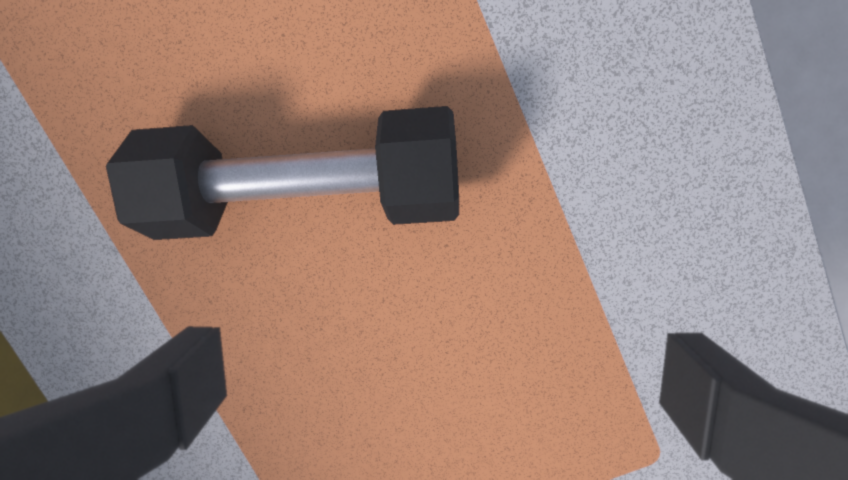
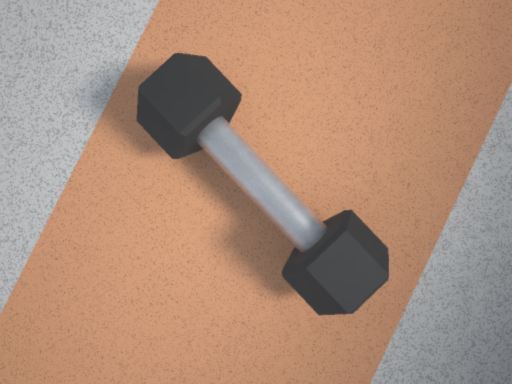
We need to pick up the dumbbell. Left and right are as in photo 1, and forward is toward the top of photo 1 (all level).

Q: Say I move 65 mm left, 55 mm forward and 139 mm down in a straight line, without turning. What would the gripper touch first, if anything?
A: Nothing
